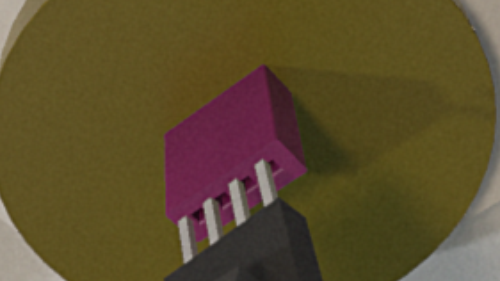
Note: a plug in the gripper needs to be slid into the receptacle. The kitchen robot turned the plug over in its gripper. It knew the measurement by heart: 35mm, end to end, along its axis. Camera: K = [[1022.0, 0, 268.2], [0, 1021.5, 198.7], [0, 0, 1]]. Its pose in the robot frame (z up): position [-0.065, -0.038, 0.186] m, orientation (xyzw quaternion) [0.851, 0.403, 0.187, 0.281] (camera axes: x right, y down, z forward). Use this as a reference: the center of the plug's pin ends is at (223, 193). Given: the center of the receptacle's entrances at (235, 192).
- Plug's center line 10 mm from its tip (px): (232, 242)
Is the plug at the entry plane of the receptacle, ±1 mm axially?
No
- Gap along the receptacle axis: 15.6 mm
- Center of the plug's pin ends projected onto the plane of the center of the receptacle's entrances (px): (217, 132)
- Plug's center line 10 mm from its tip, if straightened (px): (227, 238)
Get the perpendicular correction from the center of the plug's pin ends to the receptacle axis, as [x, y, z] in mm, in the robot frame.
[11.5, -5.6, 0.0]
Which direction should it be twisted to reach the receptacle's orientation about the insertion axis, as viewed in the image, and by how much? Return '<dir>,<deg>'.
clockwise,3
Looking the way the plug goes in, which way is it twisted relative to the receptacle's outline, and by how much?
Counterclockwise, 3°
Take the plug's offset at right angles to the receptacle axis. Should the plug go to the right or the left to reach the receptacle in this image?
The right
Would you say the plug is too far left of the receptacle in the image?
Yes
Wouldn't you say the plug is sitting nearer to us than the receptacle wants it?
Yes
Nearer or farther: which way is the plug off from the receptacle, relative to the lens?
Nearer
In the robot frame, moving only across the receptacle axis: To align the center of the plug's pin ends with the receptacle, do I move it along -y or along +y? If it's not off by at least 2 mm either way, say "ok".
-y
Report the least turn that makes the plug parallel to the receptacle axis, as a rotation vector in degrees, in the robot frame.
[0, -7, 0]
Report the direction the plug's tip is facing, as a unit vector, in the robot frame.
[-0.12, 0.00, -0.99]
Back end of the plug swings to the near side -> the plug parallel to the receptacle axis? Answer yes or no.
Yes
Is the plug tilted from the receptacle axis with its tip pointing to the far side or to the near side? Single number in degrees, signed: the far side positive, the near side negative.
-6
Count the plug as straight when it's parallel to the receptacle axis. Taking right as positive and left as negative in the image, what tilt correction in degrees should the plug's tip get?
4°
